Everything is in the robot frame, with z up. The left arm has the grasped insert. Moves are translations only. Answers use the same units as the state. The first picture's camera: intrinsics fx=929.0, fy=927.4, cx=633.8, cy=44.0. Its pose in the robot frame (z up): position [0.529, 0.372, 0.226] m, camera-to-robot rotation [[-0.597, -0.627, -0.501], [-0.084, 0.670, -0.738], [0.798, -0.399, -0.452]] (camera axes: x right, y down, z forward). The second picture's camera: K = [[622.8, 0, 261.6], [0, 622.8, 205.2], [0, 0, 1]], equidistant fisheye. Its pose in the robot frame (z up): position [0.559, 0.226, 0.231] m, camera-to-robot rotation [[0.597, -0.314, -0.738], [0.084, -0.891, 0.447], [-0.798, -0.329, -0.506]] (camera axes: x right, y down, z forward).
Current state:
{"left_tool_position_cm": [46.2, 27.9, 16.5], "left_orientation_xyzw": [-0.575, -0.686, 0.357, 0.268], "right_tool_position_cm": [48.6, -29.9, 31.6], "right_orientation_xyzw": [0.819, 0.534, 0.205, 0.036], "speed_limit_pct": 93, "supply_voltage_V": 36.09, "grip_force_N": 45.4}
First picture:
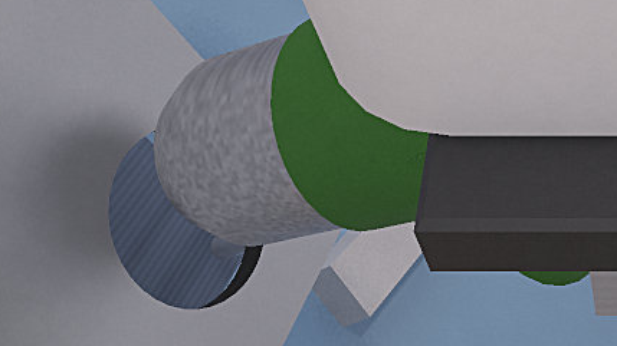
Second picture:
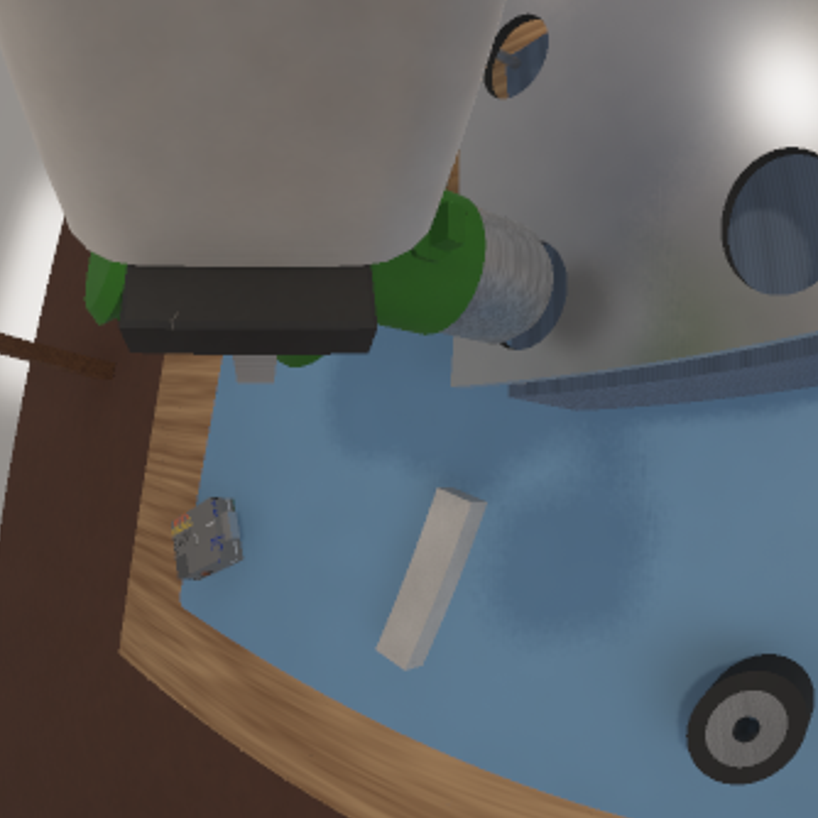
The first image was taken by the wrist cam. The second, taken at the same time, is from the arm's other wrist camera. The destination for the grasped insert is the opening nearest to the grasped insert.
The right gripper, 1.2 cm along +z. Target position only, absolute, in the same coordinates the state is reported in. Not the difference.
[48.6, -29.9, 32.8]
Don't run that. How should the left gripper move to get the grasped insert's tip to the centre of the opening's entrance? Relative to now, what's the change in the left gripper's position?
[-0.6, 0.3, -1.3]
